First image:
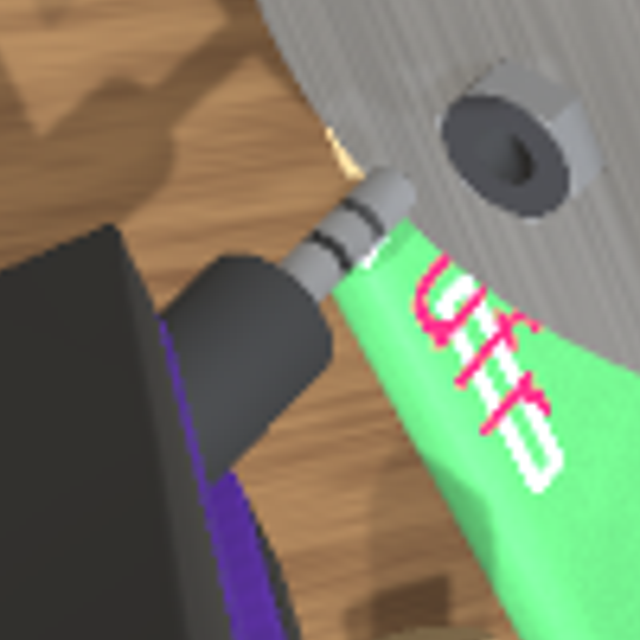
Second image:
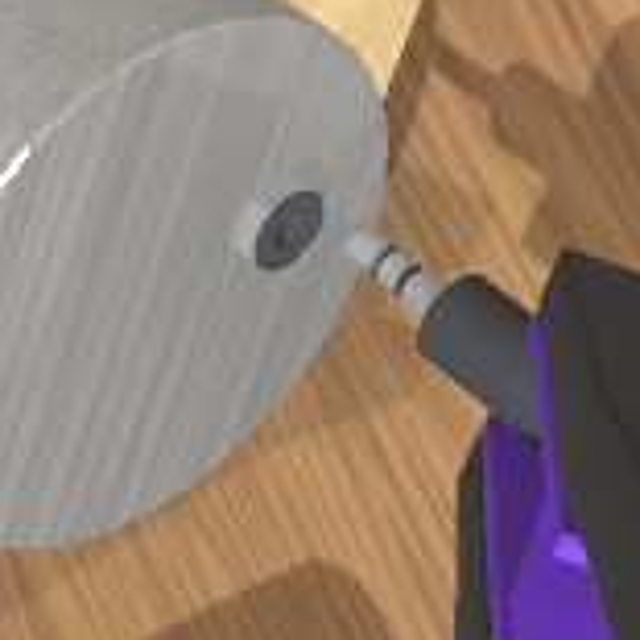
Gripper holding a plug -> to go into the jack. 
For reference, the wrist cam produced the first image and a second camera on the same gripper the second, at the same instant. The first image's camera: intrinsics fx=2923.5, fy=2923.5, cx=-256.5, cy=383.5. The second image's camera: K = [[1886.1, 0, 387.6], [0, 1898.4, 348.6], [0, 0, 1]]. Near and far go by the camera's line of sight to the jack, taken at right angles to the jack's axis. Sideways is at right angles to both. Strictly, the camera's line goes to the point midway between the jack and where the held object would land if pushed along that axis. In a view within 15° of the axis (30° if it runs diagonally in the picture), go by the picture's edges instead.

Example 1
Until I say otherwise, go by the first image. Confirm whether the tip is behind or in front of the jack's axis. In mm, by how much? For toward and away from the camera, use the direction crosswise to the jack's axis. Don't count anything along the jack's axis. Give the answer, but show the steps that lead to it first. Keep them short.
The first image: tip at x=397, y=183, jack at x=505, y=156
The second image: tip at x=354, y=238, jack at x=289, y=230
Let g be the gap along the axis, d the offset away from the first image's camera, and s the offset downward in the first image
s ≈ -3.4 mm
In the first image it looks 5.8 mm out along the axis: 0.79 g + 0.62 d + 0.01 s = 5.8
In the second image it looks -3.3 mm across the axis (down is positive): -0.89 d - 0.45 s = -3.3
Solving: g = 3.1 mm, d = 5.4 mm
So: behind, 5.4 mm
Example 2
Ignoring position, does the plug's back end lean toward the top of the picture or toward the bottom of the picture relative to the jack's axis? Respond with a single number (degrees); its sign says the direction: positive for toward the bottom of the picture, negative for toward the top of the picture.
1
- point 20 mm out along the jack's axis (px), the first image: x=308, y=349
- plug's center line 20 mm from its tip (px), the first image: x=209, y=375
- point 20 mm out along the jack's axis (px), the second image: x=436, y=343
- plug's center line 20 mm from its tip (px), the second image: x=497, y=351
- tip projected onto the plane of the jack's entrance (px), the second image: x=333, y=222
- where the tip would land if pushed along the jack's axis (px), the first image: x=426, y=155
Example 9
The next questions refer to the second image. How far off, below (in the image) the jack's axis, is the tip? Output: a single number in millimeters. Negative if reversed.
-3.2
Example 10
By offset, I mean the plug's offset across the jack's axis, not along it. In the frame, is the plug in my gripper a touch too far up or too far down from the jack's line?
up
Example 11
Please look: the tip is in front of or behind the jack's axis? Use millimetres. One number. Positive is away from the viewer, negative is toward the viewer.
5.5
